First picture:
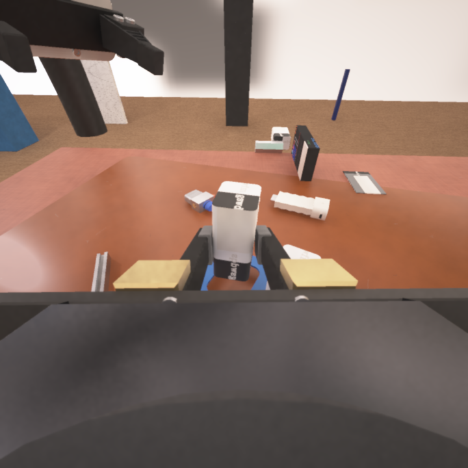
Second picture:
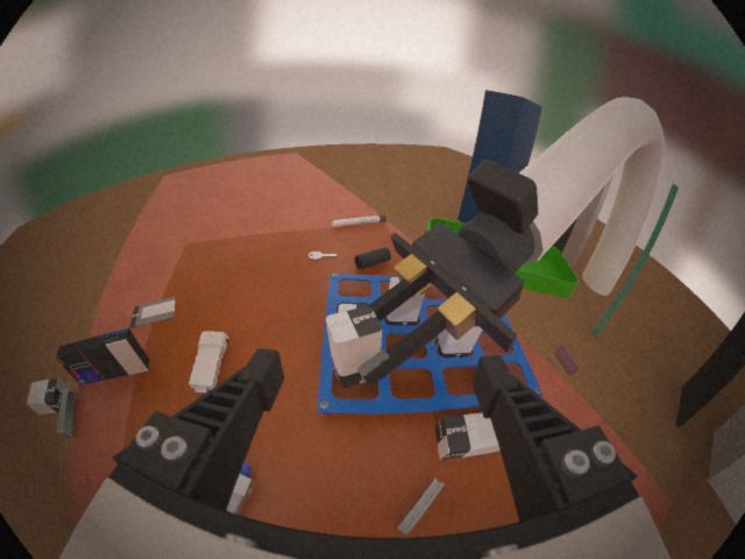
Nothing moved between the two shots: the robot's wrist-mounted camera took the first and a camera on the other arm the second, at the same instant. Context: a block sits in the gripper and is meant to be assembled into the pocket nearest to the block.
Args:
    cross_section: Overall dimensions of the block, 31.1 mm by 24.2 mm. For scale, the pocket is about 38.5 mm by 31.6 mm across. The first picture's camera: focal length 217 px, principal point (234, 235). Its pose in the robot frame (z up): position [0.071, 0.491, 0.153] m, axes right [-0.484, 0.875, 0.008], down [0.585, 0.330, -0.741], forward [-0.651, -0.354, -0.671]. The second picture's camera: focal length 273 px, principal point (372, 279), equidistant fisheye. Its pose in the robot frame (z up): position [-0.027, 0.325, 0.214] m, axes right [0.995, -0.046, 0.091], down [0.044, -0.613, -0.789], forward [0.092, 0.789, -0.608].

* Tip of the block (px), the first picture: (234, 263)
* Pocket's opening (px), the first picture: (233, 278)
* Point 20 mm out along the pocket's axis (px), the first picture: (234, 262)
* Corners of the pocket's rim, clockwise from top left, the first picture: (228, 255), (262, 269), (240, 307), (202, 288)
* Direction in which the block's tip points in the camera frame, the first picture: [-0.04, 0.78, 0.62]
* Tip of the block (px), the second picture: (356, 371)
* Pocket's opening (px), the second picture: (355, 382)
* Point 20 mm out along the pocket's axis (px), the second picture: (356, 370)
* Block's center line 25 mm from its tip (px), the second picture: (354, 351)
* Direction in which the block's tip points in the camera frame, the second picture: [-0.02, 0.79, 0.61]
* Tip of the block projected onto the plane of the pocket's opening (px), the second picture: (355, 382)
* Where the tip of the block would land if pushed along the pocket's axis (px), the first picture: (234, 278)
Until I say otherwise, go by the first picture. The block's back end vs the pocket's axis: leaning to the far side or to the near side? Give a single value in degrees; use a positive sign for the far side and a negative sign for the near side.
4
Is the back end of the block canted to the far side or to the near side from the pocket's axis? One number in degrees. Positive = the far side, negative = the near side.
4
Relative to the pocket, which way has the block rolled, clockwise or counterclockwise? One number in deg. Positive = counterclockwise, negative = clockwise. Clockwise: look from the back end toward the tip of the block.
19
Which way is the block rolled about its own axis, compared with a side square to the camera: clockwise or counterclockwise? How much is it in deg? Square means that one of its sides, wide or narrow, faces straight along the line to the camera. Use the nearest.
8° clockwise
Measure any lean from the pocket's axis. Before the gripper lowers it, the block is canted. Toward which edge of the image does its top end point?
Right
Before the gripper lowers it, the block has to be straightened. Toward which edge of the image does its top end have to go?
Left
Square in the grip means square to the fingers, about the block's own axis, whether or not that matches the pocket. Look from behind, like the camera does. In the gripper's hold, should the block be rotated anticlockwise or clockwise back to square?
It should be rotated anticlockwise by 10 degrees.
